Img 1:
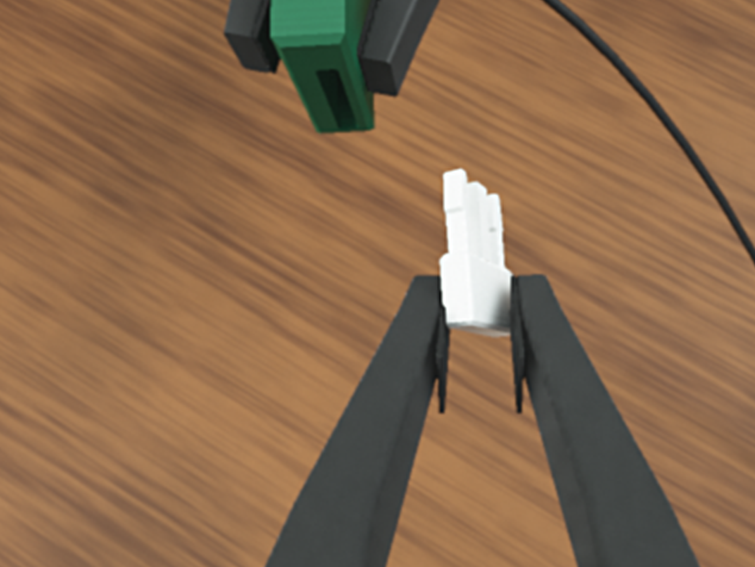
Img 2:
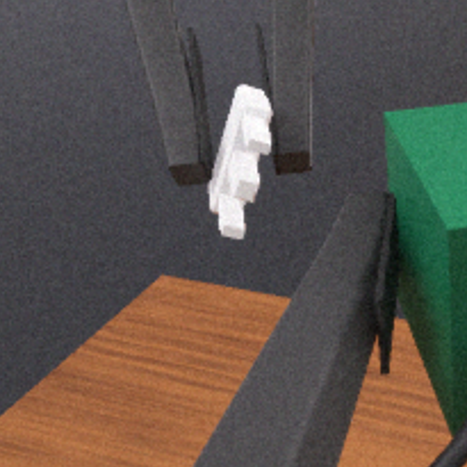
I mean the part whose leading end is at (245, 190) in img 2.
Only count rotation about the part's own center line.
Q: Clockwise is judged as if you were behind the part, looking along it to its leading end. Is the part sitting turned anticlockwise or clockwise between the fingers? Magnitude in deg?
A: 24.2 deg anticlockwise
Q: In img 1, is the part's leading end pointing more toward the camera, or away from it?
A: away
